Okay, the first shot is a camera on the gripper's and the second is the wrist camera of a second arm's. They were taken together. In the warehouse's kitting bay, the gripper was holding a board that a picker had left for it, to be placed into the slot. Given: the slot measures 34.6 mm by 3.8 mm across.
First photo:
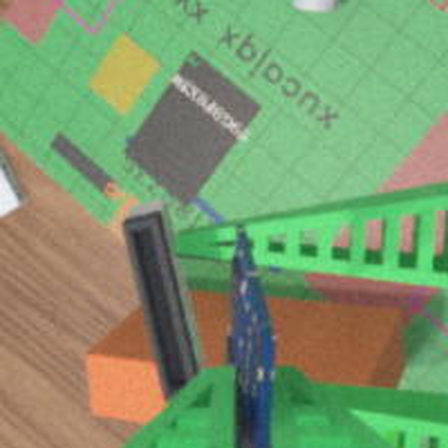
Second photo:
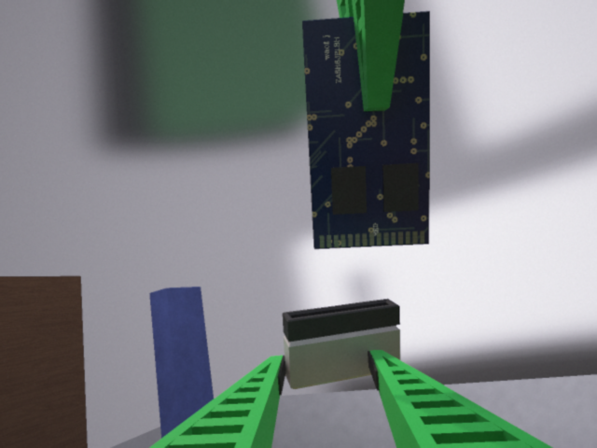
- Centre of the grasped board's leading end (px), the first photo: (234, 311)
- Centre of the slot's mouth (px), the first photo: (160, 310)
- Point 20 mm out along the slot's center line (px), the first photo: (152, 341)
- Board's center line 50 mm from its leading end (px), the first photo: (253, 437)
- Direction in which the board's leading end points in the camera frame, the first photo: [0.02, -0.03, 1.00]
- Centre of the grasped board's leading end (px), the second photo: (370, 246)
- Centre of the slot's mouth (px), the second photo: (341, 308)
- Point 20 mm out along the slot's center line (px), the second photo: (339, 249)
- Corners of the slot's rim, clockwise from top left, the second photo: (289, 313), (386, 300), (391, 303), (292, 317)
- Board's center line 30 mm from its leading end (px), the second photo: (368, 138)
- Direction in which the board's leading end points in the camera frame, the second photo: [0.06, 0.98, 0.16]
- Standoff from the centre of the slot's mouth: 23.4 mm
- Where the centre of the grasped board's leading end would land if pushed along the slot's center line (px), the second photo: (372, 325)
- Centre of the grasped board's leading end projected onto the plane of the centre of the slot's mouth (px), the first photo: (234, 278)
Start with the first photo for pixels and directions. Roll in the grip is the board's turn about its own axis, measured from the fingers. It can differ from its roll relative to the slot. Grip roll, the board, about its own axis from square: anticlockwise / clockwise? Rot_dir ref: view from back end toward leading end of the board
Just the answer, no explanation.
Clockwise
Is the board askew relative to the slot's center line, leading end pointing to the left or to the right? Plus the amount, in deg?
Left, 3 degrees
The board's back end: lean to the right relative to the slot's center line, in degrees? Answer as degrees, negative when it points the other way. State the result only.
+3
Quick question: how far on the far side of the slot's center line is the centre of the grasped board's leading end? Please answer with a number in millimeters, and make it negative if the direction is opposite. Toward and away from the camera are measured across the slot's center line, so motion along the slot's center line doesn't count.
-9.1
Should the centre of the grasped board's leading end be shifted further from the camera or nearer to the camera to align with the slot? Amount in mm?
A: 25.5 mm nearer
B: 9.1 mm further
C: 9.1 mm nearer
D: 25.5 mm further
B
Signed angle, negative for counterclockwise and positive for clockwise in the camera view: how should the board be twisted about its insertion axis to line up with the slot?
-17°
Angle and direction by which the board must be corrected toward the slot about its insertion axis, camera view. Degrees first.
17° counterclockwise
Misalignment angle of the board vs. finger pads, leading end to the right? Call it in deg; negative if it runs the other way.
-3
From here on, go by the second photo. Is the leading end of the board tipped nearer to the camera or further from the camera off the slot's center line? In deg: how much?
Further, 3 degrees
